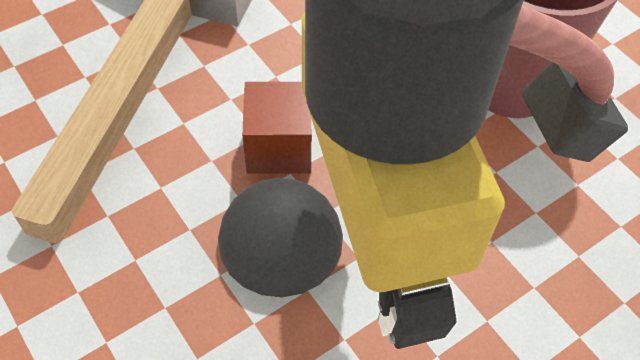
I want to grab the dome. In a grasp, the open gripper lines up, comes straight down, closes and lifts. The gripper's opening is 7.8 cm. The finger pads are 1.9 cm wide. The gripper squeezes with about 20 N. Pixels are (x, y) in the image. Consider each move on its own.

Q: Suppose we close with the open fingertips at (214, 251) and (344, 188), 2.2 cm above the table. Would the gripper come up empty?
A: Yes.

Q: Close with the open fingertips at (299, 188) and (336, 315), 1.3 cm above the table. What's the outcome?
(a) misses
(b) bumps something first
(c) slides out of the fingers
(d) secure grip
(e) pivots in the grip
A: b
